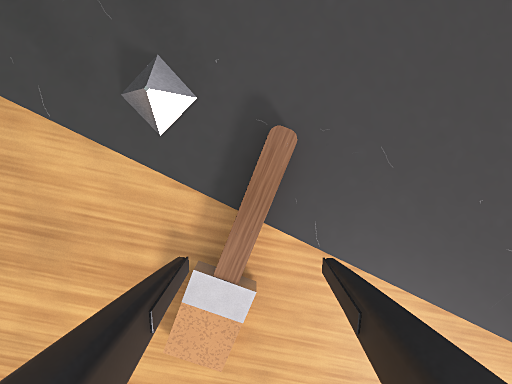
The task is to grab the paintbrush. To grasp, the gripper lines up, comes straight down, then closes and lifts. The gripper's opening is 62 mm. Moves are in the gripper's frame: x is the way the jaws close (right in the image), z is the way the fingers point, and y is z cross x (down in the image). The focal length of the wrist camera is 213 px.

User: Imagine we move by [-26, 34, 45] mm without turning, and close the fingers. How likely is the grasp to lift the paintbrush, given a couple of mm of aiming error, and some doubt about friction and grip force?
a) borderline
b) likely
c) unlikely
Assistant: b

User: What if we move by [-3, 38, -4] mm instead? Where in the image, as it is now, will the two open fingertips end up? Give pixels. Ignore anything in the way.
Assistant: [183, 341] and [312, 342]

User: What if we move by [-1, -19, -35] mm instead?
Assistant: [144, 263] and [360, 264]
